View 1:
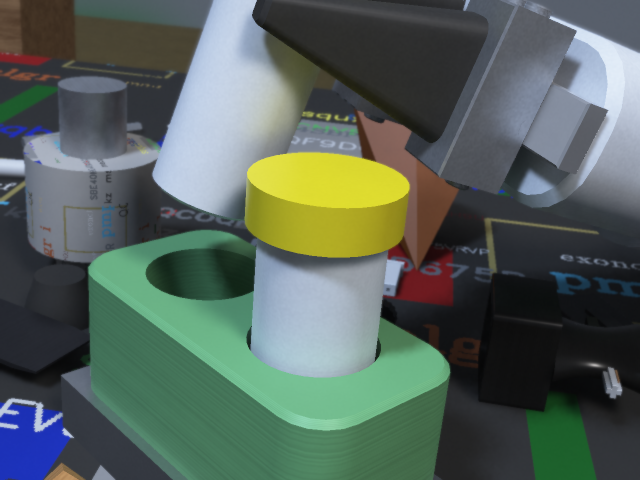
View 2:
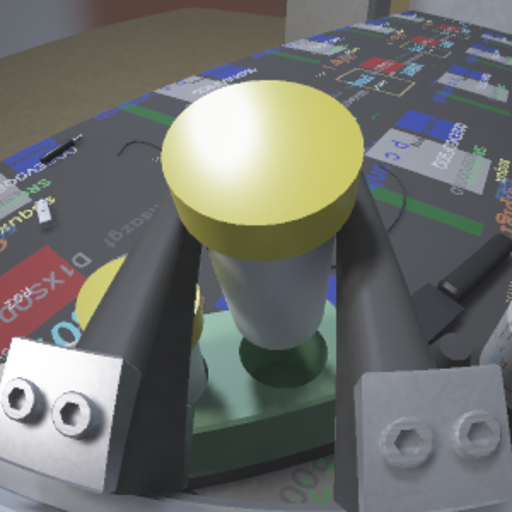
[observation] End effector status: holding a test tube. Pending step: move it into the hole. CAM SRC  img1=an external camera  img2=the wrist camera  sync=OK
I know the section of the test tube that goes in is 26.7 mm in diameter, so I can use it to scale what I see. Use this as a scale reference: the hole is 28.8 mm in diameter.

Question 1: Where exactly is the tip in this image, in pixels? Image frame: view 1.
(207, 196)

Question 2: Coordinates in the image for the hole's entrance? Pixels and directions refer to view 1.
(206, 272)

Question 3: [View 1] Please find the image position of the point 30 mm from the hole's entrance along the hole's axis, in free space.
(210, 154)

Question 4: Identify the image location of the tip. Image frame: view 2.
(278, 307)

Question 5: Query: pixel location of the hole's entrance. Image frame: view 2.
(283, 350)

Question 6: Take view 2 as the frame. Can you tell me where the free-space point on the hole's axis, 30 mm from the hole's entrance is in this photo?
(287, 288)

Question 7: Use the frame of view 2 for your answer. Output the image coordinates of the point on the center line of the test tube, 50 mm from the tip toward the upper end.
(267, 202)

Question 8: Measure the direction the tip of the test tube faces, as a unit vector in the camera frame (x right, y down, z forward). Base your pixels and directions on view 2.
[-0.02, 0.63, 0.77]

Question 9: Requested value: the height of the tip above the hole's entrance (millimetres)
20.8 mm

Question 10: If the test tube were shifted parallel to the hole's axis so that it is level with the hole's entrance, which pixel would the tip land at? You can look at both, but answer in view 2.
(276, 347)

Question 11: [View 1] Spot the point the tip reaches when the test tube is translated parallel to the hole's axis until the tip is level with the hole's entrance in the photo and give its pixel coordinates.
(204, 277)

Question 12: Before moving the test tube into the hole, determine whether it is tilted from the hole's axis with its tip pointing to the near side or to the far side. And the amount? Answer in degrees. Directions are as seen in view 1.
Near side, 2°

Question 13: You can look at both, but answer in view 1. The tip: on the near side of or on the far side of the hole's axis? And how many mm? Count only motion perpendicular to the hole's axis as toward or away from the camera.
Near side, 2.5 mm

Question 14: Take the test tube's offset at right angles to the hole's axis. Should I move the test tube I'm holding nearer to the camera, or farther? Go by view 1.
I should move it farther.

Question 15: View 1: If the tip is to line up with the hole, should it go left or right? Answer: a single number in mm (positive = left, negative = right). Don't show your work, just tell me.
-0.4

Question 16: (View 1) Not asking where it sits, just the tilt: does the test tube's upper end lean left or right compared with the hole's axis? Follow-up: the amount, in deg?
Right, 18°

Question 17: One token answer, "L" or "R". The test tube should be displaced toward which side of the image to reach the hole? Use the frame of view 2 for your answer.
R
